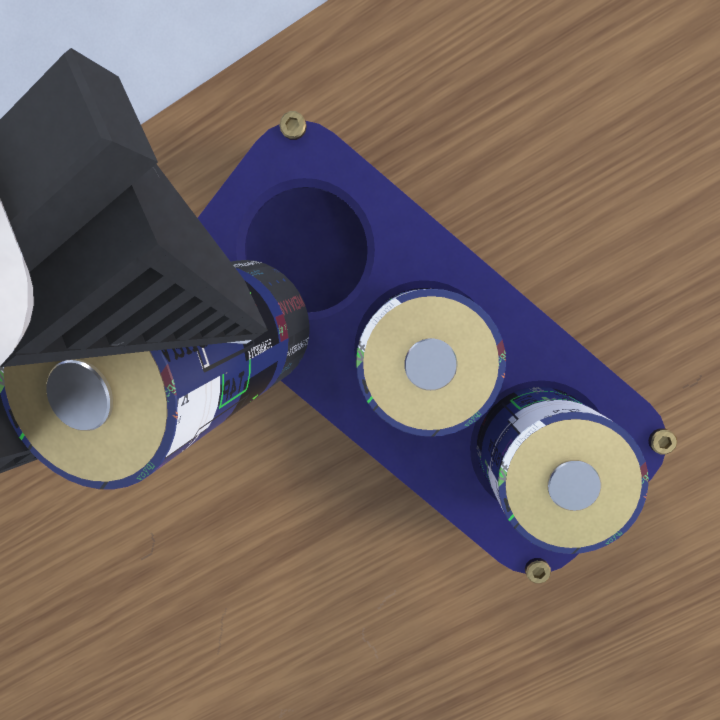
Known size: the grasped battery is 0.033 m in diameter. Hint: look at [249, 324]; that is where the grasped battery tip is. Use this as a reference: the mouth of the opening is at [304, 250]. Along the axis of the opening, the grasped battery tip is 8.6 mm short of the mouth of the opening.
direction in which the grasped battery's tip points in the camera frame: [0.24, -0.24, 0.94]
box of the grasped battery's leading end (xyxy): [192, 260, 309, 384]
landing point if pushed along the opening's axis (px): [257, 322]
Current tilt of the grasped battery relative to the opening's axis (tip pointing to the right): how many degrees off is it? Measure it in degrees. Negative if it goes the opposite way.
11
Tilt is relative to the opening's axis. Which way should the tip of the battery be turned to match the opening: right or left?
Left
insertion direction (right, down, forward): [0.06, -0.12, 0.99]
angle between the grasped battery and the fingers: 16°
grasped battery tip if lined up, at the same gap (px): [299, 247]
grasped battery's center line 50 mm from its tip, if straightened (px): [175, 341]
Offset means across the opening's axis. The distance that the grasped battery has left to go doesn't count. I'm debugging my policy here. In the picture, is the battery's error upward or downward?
Downward
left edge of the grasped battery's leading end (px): [192, 321]
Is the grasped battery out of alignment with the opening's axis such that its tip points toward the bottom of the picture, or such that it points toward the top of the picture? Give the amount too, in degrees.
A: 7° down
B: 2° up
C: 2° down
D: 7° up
D
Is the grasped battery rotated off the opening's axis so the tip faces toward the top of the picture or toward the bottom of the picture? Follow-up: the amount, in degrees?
up, 7°
